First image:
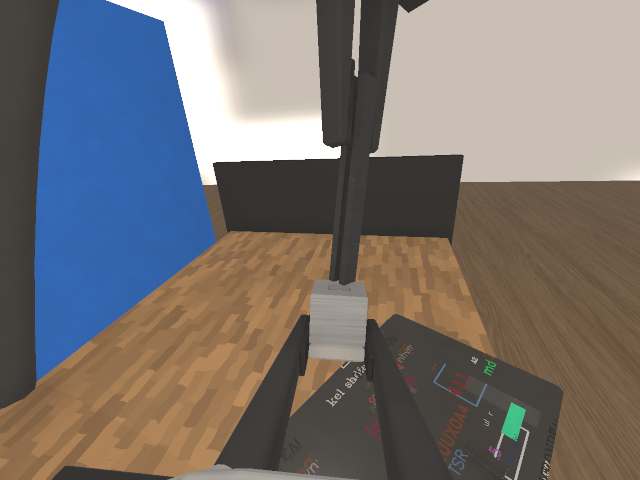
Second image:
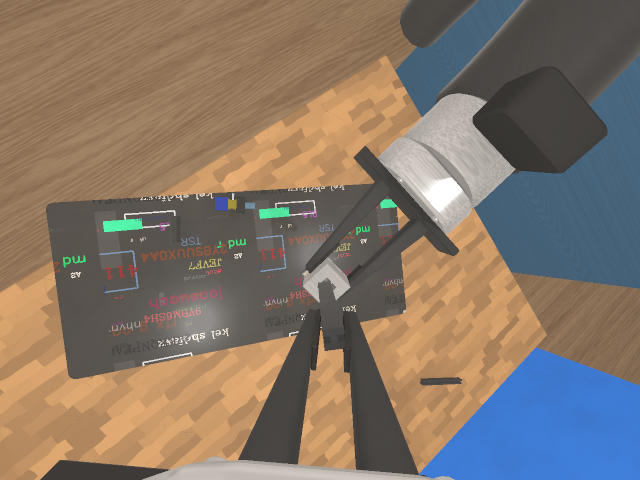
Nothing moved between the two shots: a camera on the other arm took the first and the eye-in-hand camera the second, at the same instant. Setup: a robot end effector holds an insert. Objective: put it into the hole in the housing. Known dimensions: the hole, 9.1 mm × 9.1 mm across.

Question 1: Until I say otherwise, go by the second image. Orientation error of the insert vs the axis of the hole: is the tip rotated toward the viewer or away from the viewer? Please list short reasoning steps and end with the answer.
If it were straight, the insert would be seen about 19° from end-on
It's seen about 14° from end-on
Its back end leans 19 - 14 = 5° toward the viewer, so its tip points away from the viewer
Answer: away
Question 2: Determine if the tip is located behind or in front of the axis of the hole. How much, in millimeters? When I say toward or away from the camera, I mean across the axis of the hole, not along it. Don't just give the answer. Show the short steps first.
The second image: tip at (324, 288), hole at (326, 286)
The first image: tip at (342, 280), hole at (339, 287)
Let g be the gap along the axis, d the offset away from the second image's camera, and s the offset to the right in the second image
s ≈ -1.2 mm
In the second image it looks 0.6 mm out along the axis: 0.32 g + 0.95 d + 0.01 s = 0.6
In the first image it looks 2.9 mm out along the axis: 0.96 g + 0.19 d - 0.23 s = 2.9
Solving: g = 2.8 mm, d = -0.3 mm
Answer: in front, 0.3 mm
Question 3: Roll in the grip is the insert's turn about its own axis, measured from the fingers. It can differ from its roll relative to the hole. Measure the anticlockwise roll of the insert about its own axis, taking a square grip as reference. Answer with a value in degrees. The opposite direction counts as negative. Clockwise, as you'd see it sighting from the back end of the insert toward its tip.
10
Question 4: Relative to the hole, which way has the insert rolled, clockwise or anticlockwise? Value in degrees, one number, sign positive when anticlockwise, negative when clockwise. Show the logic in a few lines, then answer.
Across its tip, its midline runs from (318, 288) to (331, 287)
Matched to the hole, that would run from (320, 292) to (329, 283)
So it's rolled about 37° clockwise
Answer: -37
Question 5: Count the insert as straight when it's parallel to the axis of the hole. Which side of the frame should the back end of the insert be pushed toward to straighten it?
Left
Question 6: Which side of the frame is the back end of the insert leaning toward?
Right
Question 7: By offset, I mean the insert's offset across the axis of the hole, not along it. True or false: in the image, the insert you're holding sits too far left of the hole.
True
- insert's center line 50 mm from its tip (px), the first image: (354, 157)
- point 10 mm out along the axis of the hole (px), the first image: (340, 264)
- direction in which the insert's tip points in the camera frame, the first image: [-0.08, 0.97, 0.22]
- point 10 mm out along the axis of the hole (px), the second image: (327, 292)
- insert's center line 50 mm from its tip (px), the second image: (329, 313)
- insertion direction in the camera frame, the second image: [-0.01, -0.16, 0.99]
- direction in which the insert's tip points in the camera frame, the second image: [-0.03, -0.07, 1.00]
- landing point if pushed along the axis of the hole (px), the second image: (324, 286)
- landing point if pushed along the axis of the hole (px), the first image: (341, 287)
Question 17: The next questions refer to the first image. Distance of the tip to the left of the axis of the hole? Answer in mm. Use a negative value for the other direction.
-1.0
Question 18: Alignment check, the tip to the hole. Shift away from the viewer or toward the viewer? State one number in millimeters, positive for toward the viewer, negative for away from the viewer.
0.8
